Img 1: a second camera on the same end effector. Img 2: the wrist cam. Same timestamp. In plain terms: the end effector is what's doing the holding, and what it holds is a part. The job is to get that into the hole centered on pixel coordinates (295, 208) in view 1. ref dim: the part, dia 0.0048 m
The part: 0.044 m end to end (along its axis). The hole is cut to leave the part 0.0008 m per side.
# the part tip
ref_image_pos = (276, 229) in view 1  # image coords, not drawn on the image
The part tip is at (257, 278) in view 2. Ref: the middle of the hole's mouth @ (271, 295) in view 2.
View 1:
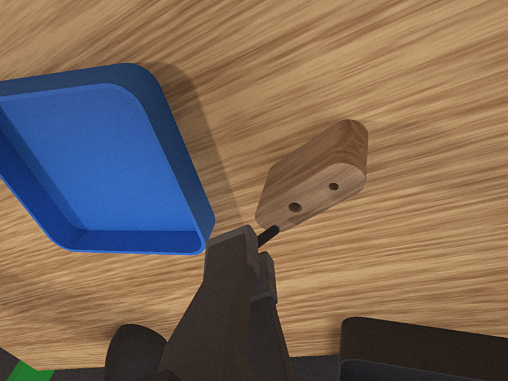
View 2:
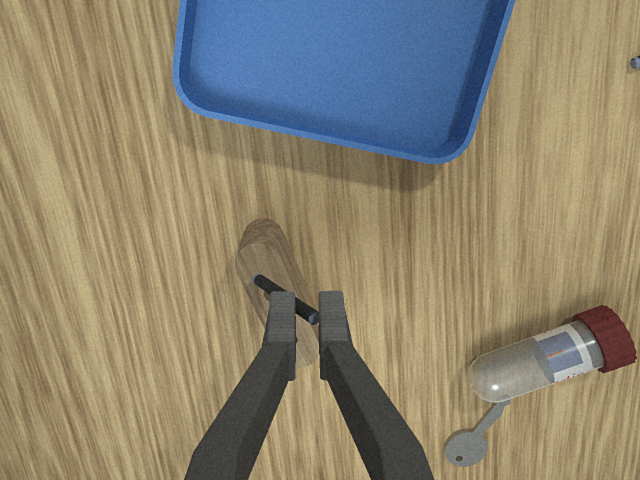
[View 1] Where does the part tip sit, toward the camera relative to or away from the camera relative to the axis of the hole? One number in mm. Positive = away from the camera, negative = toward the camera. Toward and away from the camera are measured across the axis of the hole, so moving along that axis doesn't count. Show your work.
View 1: tip at (276, 229), hole at (295, 208)
View 2: tip at (257, 278), hole at (271, 295)
Let g be the gap along the axis, d the offset away from view 1's camera, and s the offset to the right in view 1
s ≈ -6.4 mm
In view 1 it looks 11.9 mm out along the axis: 0.71 g + 0.7 d + 0.02 s = 11.9
In view 2 it looks -6.3 mm across the axis (right is positive): -0.91 d - 0.42 s = -6.3
Solving: g = 7.2 mm, d = 9.9 mm
Answer: +9.9
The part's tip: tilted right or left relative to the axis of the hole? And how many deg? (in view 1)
Right, 19 degrees
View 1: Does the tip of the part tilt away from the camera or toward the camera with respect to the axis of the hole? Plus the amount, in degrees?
Away, 25 degrees
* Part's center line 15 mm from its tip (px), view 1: (262, 239)
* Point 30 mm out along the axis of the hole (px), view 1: (283, 257)
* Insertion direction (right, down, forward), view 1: [0.23, -0.67, 0.71]
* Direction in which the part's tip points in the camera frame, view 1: [0.46, -0.22, 0.86]
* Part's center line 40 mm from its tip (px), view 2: (309, 314)
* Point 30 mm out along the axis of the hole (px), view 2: (267, 331)
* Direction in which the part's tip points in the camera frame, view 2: [-0.54, -0.23, 0.81]
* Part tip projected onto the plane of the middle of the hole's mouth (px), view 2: (258, 271)
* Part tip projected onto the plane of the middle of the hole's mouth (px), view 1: (278, 218)
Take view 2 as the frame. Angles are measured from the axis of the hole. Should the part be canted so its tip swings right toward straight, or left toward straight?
Right
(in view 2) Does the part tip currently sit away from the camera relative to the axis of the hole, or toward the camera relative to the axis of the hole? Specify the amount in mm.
Toward, 9.7 mm
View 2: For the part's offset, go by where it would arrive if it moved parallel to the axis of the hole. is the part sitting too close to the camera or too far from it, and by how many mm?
too close to the camera, 9.7 mm
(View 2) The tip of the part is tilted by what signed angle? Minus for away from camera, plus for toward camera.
-9°
